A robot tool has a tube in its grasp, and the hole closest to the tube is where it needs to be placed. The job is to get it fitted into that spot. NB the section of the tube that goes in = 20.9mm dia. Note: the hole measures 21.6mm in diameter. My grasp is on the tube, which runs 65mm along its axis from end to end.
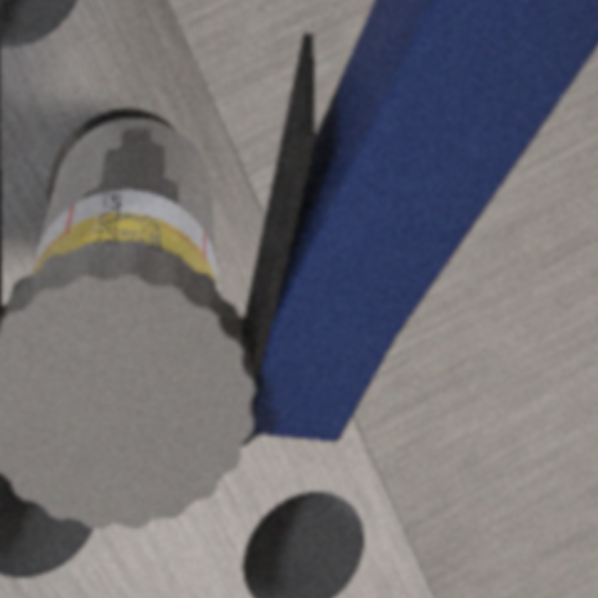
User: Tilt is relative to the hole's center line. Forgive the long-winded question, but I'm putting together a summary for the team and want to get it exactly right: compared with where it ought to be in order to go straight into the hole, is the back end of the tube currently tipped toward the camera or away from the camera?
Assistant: Toward
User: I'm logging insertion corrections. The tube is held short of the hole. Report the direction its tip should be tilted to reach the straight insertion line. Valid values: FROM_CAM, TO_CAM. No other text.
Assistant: TO_CAM
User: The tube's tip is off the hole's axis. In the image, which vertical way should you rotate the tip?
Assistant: Down
